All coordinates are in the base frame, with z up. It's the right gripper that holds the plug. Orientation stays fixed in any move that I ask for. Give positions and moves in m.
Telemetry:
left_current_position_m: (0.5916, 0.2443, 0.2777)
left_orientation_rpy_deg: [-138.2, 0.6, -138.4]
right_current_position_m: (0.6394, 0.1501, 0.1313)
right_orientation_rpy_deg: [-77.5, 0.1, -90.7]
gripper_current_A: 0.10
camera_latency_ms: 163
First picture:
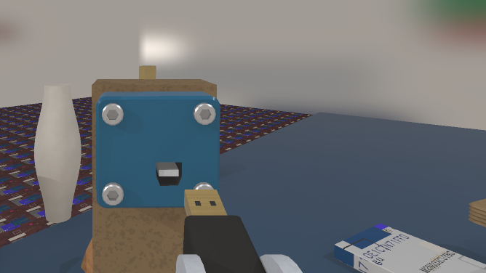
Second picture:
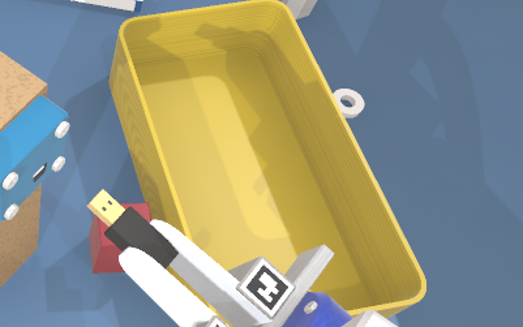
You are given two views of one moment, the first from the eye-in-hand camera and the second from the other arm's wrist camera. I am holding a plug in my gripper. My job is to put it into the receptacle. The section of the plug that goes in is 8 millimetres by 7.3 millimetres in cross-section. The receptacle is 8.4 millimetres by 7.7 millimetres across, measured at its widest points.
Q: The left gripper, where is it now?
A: (0.5916, 0.2443, 0.2777)
